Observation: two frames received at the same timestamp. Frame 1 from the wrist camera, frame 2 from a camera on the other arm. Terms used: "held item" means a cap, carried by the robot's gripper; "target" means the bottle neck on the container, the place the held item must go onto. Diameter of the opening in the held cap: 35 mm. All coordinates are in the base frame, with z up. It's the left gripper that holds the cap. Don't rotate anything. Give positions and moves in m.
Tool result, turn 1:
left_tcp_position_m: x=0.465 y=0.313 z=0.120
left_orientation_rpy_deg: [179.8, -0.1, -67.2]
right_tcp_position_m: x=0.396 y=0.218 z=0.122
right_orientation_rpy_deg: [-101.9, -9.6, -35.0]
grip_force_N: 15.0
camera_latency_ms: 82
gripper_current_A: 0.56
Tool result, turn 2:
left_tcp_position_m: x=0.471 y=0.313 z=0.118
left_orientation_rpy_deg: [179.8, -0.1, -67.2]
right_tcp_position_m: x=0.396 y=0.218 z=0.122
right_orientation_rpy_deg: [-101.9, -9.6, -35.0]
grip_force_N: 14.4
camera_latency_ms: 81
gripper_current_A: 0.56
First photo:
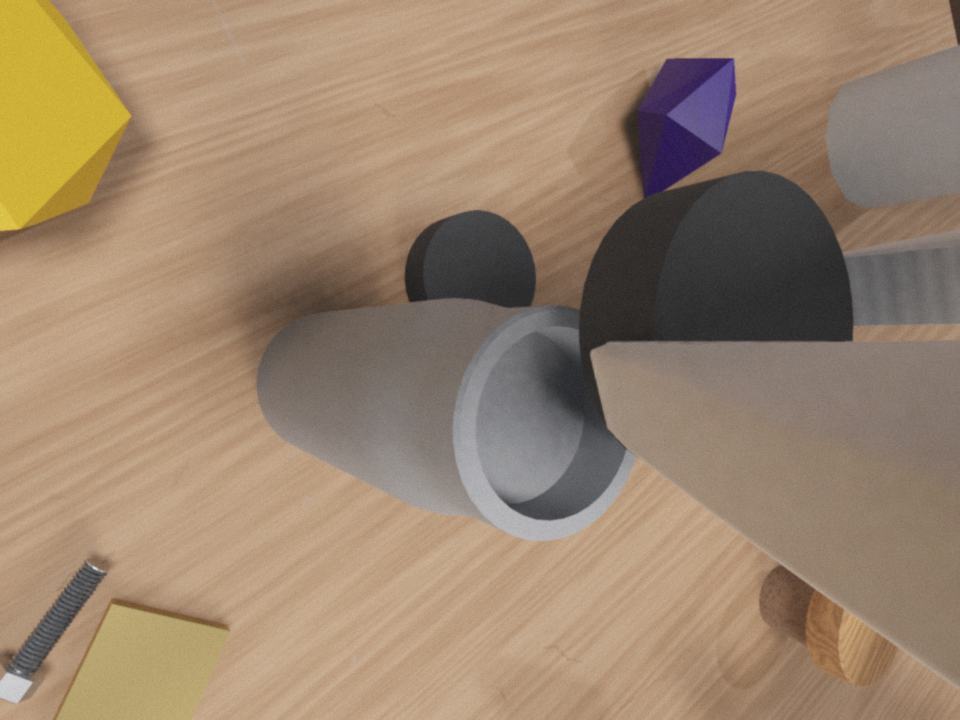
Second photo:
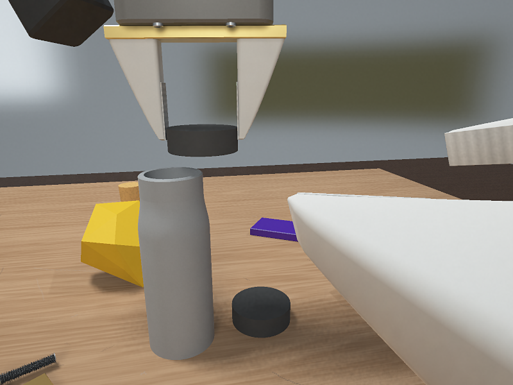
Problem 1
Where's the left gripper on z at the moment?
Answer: 0.118

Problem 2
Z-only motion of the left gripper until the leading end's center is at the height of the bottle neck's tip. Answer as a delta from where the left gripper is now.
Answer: x=0.000 y=0.000 z=-0.010

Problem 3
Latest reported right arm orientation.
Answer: [-101.9, -9.6, -35.0]
